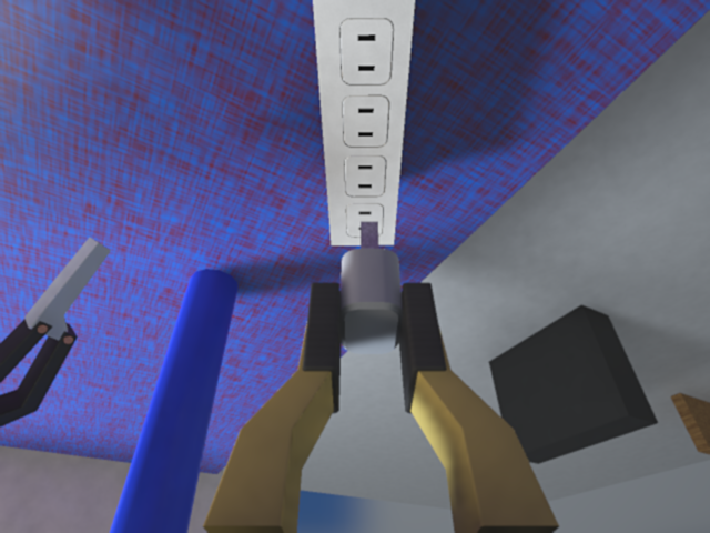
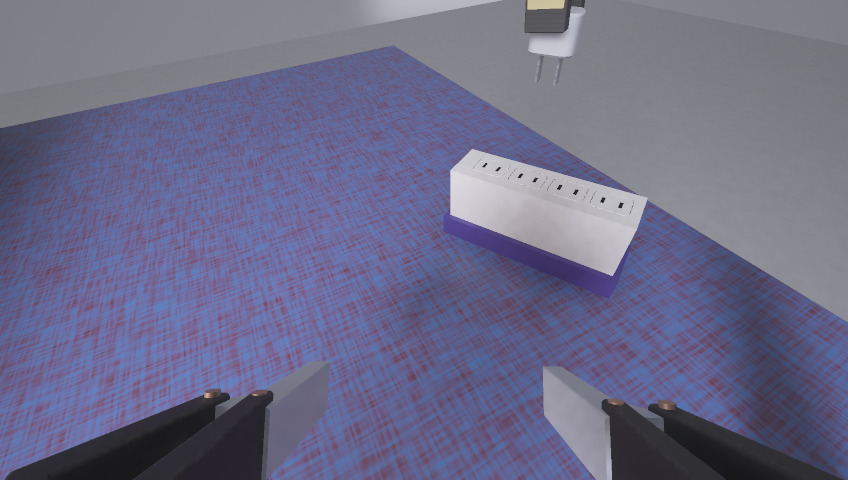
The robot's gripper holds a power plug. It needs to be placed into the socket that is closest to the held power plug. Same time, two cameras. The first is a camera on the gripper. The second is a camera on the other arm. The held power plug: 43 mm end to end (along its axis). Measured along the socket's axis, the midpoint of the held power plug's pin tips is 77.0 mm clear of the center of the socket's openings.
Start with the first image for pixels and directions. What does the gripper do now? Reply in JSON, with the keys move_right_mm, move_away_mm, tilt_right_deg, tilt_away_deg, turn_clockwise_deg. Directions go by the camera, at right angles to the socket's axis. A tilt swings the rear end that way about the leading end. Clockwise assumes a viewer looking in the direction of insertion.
{"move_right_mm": 0.2, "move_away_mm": -0.3, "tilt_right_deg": 1, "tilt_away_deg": 0, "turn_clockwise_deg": -1}
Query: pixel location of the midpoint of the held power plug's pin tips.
[368, 234]
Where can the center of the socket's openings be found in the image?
[365, 122]
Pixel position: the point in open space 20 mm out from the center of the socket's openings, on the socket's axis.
[366, 146]
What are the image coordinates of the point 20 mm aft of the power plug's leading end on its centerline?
[369, 276]
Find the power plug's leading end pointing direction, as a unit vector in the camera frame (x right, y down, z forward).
[0.01, -0.76, 0.65]
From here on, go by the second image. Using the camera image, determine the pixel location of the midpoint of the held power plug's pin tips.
[546, 83]
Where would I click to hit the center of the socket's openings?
[527, 177]
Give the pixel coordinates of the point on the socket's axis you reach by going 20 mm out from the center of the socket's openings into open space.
[531, 156]
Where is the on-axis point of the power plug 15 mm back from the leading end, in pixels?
[550, 59]
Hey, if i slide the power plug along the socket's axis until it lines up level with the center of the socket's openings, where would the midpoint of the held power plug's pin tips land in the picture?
[528, 178]
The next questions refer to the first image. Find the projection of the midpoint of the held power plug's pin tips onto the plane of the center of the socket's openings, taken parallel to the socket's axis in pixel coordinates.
[365, 123]
